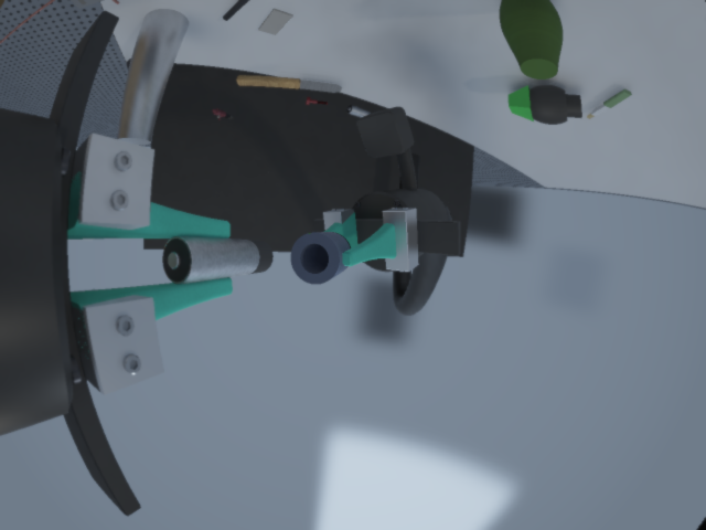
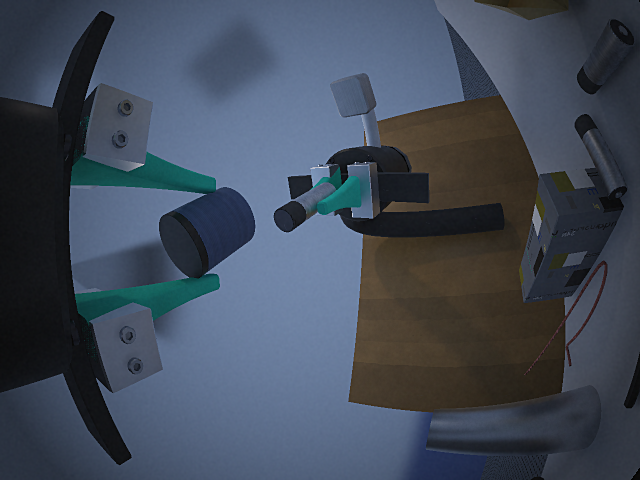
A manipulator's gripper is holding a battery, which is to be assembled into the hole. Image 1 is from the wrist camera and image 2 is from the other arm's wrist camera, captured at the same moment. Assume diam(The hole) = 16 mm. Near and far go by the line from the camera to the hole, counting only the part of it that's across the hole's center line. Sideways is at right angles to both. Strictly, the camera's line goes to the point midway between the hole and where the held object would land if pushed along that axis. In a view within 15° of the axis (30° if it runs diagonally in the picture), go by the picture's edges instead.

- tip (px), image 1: (259, 256)
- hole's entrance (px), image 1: (314, 258)
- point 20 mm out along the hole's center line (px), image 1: (299, 263)
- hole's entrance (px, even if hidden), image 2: (231, 216)
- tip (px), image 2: (283, 220)
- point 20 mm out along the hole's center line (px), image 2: (259, 200)
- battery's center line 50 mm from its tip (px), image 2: (327, 192)
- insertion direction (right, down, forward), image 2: [-0.47, 0.44, -0.76]
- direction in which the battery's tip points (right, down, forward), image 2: [-0.54, 0.44, -0.72]
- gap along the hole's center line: 29.5 mm
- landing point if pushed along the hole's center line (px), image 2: (248, 246)
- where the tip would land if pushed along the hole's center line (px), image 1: (287, 251)

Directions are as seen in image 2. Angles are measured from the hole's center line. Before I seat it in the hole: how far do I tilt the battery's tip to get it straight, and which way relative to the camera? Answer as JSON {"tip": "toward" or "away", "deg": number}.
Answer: {"tip": "toward", "deg": 4}

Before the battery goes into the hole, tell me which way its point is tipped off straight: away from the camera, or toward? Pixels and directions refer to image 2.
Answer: Away
